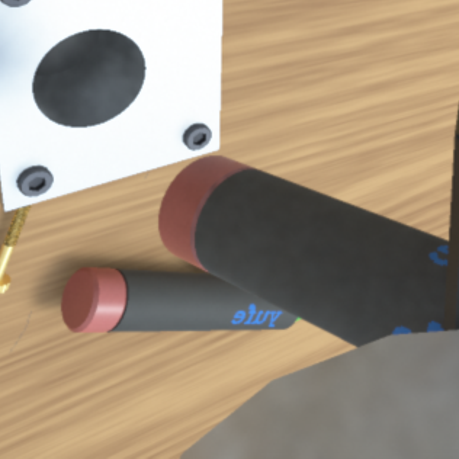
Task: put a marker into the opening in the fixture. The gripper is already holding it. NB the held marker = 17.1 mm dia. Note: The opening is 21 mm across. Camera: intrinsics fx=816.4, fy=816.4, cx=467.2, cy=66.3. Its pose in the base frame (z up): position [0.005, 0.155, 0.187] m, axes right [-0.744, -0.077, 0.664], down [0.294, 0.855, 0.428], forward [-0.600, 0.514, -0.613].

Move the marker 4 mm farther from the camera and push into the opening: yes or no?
No. That move goes the wrong way. Tilt the marker's back end 16° left and 5° farther from the camera, pivoting on its leading end. Move the marker 4 mm closer to the camera. Then guide it straight in.

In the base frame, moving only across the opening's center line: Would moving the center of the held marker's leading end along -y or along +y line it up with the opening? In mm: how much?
-y, 3 mm

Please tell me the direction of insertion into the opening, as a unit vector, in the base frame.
[0.00, 0.00, -1.00]

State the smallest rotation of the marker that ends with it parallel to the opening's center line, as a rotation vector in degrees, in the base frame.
[-11, 13, 0]
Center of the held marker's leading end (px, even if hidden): [201, 205]
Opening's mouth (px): [91, 79]
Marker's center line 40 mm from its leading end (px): [389, 287]
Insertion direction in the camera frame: [-0.66, -0.43, 0.61]
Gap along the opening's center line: 41 mm
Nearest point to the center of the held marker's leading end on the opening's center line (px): [190, 192]
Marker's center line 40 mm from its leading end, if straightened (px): [342, 367]
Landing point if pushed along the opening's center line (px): [101, 91]
